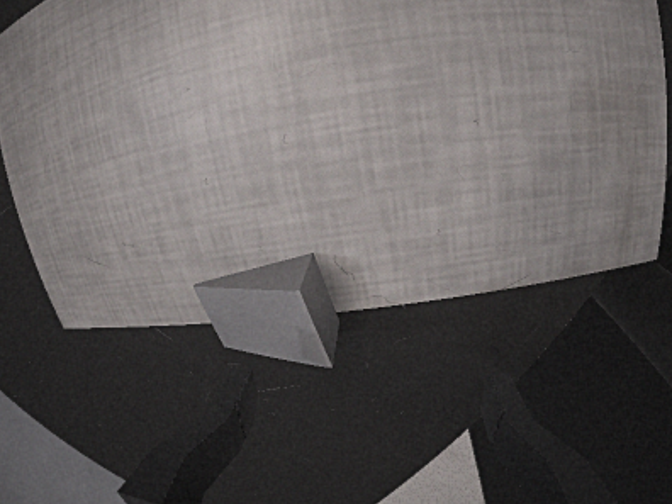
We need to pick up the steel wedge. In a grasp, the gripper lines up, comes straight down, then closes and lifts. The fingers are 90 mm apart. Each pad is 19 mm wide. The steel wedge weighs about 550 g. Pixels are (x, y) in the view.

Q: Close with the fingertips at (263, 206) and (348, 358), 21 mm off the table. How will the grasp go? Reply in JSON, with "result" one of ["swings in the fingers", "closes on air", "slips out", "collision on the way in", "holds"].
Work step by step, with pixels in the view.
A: Way in: clear.
The fingers overlap it by 19 mm from their tips.
Width at the pads: 43 mm
Once gripped, the pads press on it head-on.
Weight: about 550 g
Center of mass: (276, 312), 24 mm horizontally from the middle of where it's gripped
The pads can hold that.
Answer: {"result": "holds"}
